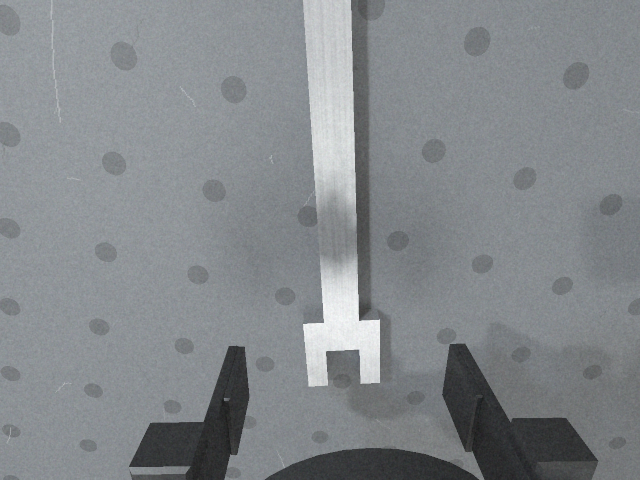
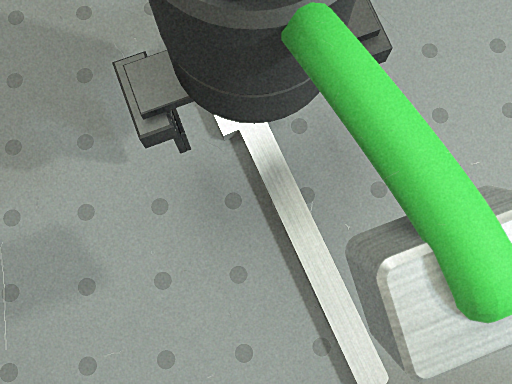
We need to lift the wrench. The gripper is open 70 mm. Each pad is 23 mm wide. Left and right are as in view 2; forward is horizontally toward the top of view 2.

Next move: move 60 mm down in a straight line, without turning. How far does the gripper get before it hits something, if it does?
About 42 mm
